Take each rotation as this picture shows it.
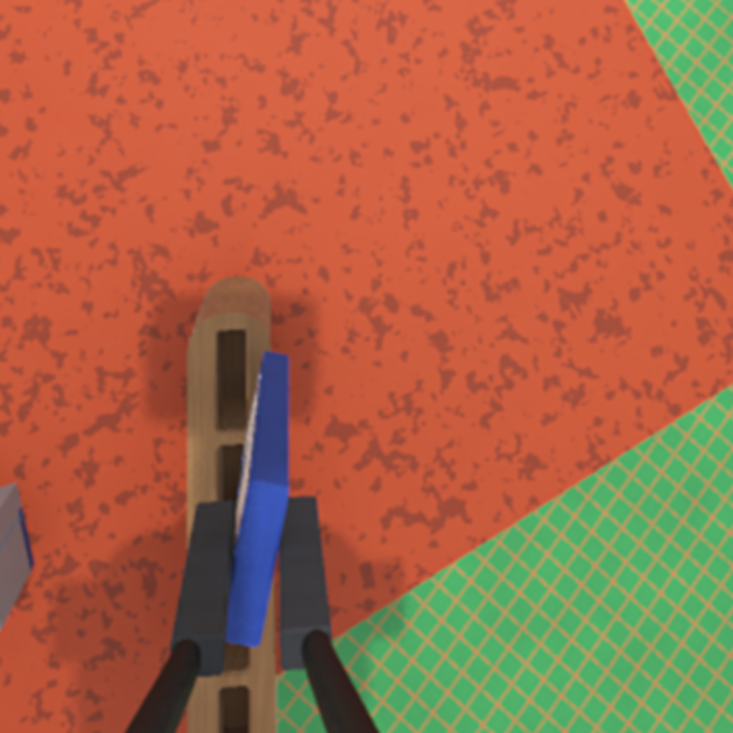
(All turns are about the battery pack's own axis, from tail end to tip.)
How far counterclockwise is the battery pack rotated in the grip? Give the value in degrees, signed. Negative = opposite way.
-12.9
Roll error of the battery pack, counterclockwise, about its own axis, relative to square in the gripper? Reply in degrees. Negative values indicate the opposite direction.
-12.9
